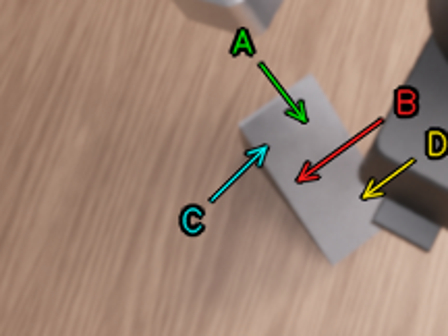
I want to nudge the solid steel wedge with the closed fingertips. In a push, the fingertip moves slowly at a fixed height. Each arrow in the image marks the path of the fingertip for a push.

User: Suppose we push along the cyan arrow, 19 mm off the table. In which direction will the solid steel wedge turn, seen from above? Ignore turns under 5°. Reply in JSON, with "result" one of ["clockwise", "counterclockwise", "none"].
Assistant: {"result": "clockwise"}
